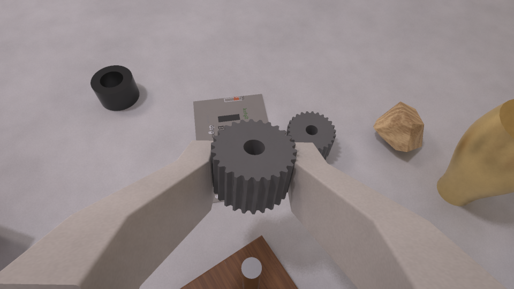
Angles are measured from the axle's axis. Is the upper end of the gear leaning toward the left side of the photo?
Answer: No

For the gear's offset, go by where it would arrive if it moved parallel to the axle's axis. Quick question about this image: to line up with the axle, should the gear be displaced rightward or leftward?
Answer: It should be displaced rightward.

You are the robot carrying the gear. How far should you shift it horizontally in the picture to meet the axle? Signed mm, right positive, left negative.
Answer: +1.1 mm

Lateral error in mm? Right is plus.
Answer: -1.1 mm

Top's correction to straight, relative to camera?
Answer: 12° toward the camera.

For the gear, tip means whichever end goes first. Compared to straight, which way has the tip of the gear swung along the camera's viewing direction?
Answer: Toward the camera

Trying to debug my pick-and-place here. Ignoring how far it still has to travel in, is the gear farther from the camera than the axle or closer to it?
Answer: Farther

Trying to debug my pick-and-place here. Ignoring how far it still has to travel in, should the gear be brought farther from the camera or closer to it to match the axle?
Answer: Closer
